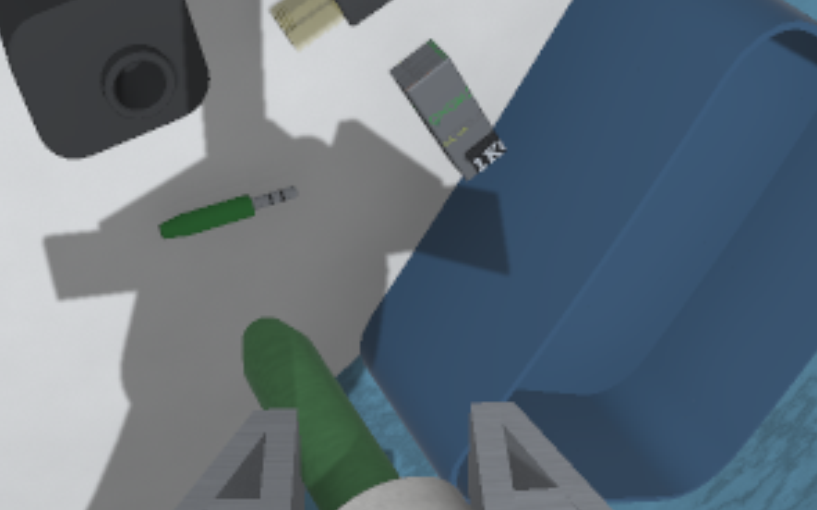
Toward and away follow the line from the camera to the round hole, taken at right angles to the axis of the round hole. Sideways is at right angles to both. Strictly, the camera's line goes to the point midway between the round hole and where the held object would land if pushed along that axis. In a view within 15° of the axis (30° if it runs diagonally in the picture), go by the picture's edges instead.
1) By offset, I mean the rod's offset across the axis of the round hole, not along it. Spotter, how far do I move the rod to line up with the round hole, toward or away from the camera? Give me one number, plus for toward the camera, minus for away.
-4.0 mm
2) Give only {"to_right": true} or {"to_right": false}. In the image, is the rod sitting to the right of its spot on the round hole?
{"to_right": false}
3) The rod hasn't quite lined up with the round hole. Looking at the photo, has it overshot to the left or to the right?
It has overshot to the left.
